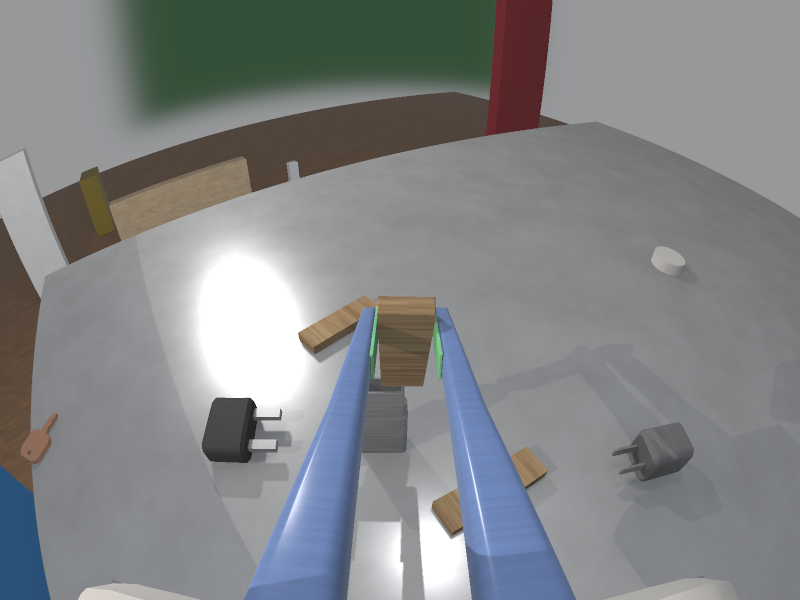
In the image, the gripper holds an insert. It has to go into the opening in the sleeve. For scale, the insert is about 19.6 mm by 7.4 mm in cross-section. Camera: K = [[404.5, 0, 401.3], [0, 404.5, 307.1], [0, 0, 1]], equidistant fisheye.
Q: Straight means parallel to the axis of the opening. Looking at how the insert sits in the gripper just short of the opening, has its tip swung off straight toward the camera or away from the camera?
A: Its tip has swung 17° away from the camera.
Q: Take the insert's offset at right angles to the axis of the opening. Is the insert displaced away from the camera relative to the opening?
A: Yes
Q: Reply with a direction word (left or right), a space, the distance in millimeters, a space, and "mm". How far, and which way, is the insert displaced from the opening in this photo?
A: right 10.4 mm
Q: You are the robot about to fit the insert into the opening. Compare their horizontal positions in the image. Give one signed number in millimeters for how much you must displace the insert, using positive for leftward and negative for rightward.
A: +10.4 mm
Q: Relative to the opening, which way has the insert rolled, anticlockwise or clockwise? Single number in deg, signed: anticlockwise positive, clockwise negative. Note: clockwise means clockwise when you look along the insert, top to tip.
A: -2
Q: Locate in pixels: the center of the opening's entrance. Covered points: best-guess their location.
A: [380, 385]
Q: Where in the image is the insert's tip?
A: [402, 379]
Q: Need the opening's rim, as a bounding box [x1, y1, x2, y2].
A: [359, 378, 401, 391]
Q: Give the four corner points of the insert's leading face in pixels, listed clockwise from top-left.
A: [381, 372], [422, 372], [422, 386], [381, 386]
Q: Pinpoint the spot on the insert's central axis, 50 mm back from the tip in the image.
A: [405, 326]
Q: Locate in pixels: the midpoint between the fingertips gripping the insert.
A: [405, 316]
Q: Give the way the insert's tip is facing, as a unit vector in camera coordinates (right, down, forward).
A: [-0.02, 0.55, 0.84]
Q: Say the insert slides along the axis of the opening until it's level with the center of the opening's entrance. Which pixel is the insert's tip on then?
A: [402, 383]
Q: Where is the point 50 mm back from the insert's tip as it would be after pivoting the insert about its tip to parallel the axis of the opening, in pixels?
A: [403, 296]
